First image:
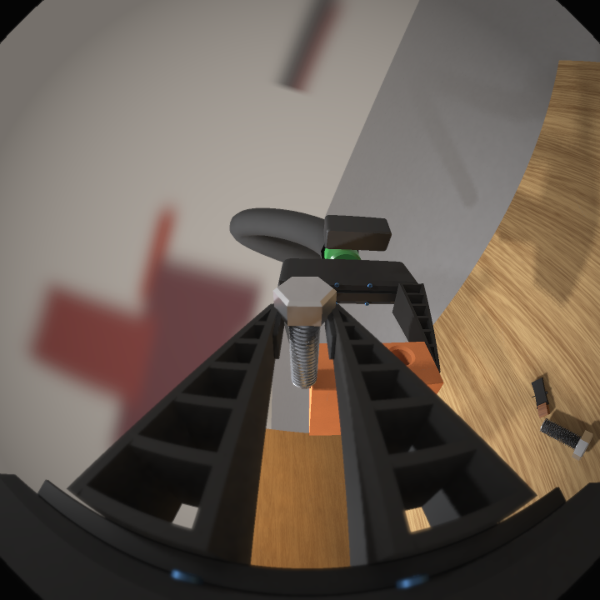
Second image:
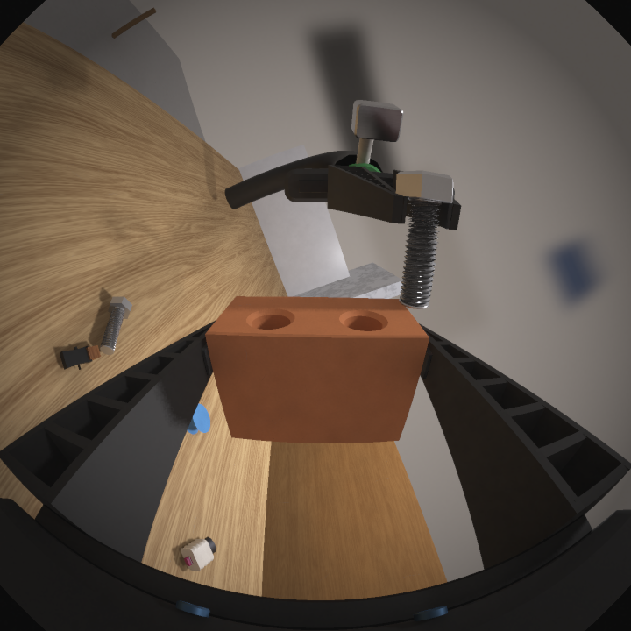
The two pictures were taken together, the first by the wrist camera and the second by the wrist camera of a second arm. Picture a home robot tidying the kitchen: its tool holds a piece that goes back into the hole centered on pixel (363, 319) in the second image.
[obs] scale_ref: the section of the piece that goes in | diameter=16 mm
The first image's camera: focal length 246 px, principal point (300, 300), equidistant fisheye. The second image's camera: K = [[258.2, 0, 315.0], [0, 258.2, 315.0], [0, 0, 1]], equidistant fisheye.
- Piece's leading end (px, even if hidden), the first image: (303, 378)
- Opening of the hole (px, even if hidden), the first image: (347, 356)
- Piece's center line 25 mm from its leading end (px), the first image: (304, 349)
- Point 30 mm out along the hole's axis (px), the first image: (353, 321)
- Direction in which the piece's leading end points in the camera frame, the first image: [0.00, 0.84, 0.54]
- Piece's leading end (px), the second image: (413, 303)
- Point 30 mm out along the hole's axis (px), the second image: (369, 247)
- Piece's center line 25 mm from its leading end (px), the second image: (420, 254)
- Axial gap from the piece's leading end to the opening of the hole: 0 mm
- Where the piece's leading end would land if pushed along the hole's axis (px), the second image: (413, 304)
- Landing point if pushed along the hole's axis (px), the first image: (303, 379)
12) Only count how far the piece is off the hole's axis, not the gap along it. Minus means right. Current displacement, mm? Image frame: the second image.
-22 mm
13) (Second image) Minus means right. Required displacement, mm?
22 mm
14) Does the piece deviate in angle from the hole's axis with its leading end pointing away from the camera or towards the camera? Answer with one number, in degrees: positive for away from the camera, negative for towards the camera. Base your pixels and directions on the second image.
0
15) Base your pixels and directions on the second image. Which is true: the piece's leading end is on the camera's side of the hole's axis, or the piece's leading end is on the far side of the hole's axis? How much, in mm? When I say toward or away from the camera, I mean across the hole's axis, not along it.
27 mm to the far side
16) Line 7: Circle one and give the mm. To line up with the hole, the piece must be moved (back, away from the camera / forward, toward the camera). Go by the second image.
Forward, toward the camera, 27 mm
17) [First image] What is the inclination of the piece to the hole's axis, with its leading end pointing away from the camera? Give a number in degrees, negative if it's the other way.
0
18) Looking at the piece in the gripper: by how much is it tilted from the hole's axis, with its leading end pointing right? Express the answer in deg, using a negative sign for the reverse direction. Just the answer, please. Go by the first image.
0
